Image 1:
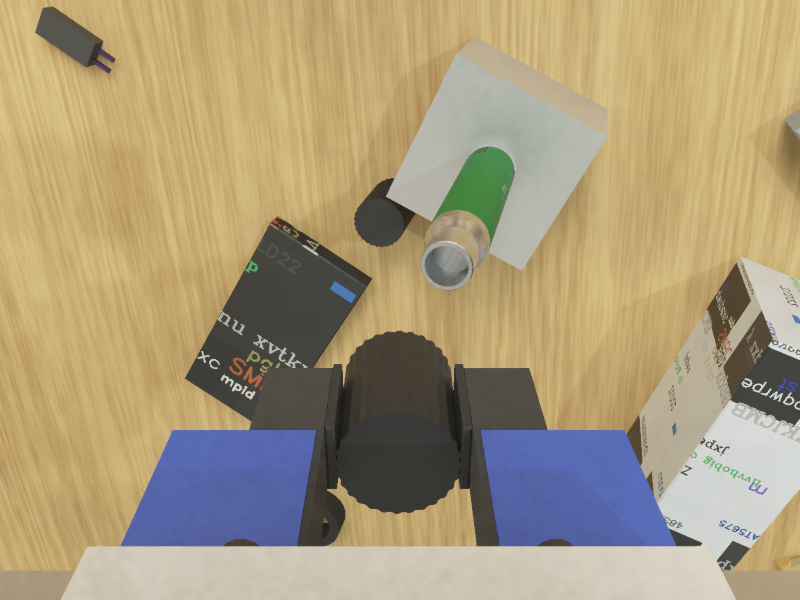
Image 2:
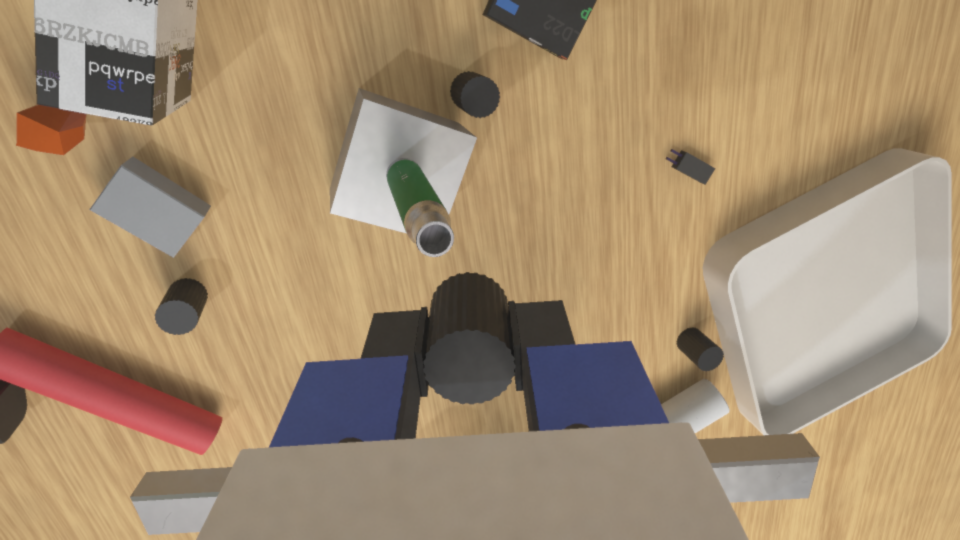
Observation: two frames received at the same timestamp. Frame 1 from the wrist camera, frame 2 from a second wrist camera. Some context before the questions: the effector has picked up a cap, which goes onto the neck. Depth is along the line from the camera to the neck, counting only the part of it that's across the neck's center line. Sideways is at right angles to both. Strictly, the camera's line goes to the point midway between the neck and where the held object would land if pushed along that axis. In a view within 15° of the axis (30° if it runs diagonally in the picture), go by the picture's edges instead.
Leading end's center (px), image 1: [398, 377]
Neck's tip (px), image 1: [446, 266]
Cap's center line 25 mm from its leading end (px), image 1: [398, 463]
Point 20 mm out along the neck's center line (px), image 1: [429, 303]
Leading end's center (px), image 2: [469, 306]
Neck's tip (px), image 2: [435, 239]
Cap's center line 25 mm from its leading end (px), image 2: [469, 367]
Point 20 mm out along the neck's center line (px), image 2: [447, 264]
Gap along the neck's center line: 48.3 mm
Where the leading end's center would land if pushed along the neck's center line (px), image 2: [435, 236]
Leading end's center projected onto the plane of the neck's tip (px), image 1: [446, 270]
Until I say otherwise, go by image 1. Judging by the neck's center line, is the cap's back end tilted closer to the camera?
Yes
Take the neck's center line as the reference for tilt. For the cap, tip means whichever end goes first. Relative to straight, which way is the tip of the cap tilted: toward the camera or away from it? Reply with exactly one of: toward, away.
away
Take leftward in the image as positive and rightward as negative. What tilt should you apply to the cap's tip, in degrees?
-12°
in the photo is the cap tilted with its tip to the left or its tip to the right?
left
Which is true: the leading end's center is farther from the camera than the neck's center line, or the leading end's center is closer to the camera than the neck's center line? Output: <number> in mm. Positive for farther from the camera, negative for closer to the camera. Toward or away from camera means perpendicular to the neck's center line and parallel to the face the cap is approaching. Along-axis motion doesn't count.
+1.0
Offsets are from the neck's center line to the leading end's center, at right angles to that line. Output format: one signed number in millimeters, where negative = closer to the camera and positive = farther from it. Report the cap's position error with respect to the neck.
1.0
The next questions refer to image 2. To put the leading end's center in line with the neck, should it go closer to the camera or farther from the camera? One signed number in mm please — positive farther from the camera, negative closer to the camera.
+0.9
